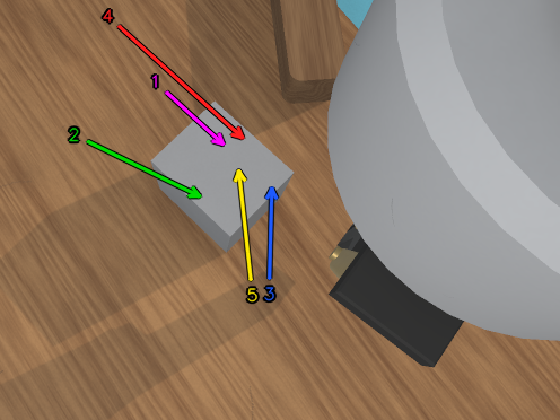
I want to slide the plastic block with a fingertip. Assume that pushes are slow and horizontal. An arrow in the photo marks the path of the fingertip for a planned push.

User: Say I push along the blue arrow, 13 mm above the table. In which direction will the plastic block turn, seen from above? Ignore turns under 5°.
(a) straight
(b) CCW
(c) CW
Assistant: b

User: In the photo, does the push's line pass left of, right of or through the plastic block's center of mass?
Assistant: Right of it

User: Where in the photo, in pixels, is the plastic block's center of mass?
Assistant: [220, 181]

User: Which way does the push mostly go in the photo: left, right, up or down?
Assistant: up
